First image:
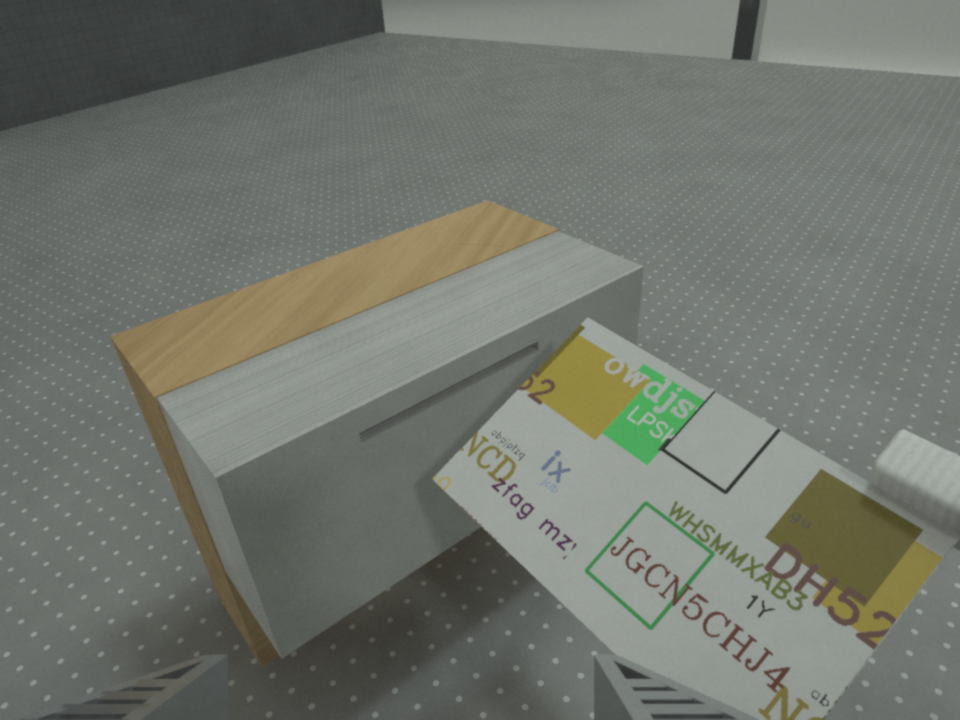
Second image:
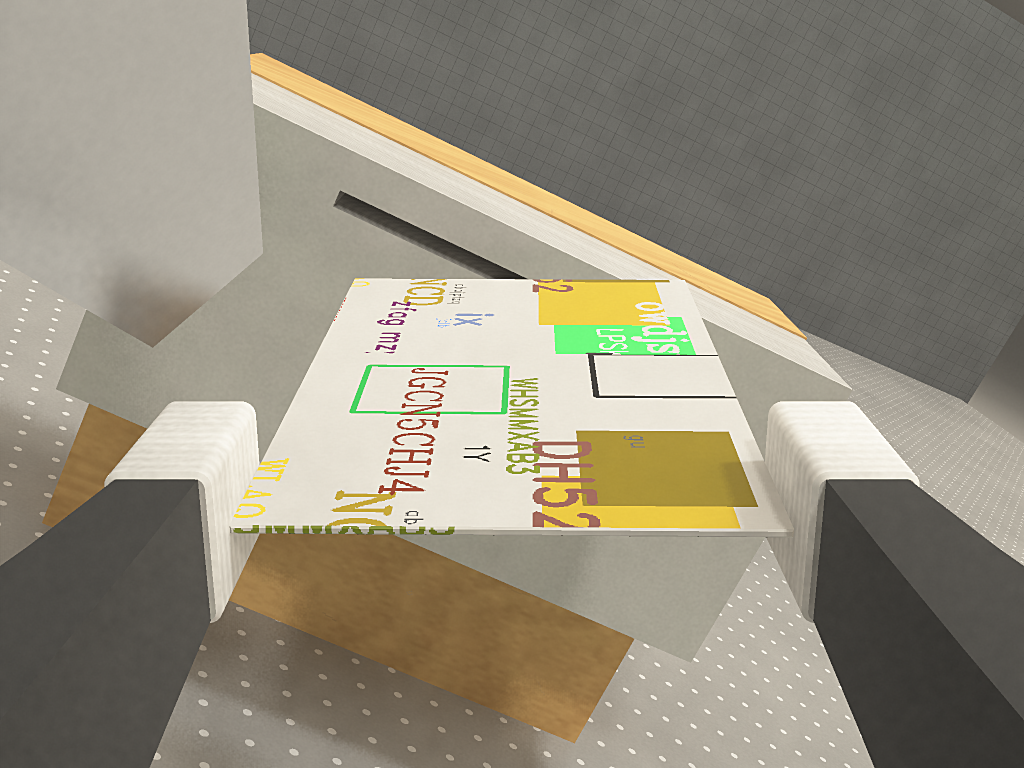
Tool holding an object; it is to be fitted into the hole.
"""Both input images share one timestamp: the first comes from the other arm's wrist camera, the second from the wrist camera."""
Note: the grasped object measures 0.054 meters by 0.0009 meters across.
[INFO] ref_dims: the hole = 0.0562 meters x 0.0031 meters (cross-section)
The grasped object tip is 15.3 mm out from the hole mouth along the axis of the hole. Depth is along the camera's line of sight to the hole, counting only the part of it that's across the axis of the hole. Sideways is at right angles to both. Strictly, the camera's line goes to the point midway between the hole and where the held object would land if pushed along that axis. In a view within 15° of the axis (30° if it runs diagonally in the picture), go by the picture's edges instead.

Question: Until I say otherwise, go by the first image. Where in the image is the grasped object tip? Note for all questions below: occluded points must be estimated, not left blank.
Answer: (512, 396)
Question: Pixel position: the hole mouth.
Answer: (456, 388)
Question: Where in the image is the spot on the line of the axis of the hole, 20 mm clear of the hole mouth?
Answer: (509, 426)
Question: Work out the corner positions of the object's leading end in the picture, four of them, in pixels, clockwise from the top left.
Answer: (583, 320), (584, 323), (437, 475), (435, 474)
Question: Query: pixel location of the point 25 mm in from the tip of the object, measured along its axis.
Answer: (589, 454)
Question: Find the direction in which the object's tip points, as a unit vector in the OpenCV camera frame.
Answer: [-0.64, -0.47, 0.61]
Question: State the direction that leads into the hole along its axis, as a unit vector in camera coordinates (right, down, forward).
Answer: [-0.63, -0.41, 0.66]
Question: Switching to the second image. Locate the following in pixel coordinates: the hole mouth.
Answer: (483, 267)
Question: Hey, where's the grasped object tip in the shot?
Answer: (519, 281)
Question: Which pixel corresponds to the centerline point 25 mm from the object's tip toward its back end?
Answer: (517, 329)
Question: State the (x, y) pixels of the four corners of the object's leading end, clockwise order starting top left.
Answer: (363, 278), (676, 279), (675, 284), (363, 283)
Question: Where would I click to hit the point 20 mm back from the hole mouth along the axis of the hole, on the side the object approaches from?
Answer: (481, 292)
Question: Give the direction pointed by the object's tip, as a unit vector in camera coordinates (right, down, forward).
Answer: [0.02, -0.36, 0.93]
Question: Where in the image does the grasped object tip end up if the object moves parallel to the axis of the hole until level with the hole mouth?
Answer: (518, 263)
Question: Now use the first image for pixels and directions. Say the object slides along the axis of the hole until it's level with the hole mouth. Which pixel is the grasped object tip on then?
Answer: (472, 369)
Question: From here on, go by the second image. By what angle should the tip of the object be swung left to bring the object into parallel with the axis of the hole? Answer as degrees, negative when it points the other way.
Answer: 1.5
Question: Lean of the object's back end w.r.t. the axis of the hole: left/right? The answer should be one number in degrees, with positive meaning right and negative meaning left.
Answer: -1.5
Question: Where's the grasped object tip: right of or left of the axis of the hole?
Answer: right
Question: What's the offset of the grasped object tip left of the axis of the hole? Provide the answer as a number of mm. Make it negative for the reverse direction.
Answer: -6
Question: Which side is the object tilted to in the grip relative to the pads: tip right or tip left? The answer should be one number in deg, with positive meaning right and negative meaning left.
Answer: 0.9
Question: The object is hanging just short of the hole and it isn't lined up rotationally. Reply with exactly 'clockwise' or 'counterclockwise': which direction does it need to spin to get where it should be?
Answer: clockwise
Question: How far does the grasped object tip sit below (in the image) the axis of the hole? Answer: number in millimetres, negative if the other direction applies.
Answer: -1
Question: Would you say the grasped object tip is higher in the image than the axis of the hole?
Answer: yes
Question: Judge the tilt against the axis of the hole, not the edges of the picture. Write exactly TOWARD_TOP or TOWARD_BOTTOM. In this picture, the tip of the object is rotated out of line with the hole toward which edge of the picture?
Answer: TOWARD_TOP
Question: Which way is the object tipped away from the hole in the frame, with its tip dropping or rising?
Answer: rising
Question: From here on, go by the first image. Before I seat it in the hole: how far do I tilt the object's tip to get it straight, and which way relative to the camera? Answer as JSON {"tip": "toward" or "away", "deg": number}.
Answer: {"tip": "away", "deg": 3.5}
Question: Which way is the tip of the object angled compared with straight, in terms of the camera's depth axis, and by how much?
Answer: Toward the camera, 3.5°
